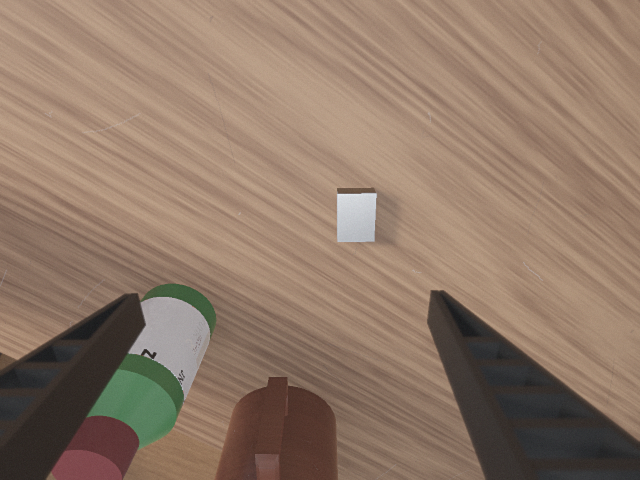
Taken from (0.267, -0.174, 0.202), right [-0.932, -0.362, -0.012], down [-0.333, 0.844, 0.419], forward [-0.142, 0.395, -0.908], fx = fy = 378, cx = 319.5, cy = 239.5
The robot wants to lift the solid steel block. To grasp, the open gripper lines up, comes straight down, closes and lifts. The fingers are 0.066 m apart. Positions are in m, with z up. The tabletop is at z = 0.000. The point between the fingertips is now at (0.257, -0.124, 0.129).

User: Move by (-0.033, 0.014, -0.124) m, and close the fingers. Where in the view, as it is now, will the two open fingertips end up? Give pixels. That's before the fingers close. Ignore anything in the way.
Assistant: (295, 217) and (414, 215)

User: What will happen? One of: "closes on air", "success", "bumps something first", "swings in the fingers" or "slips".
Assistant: success
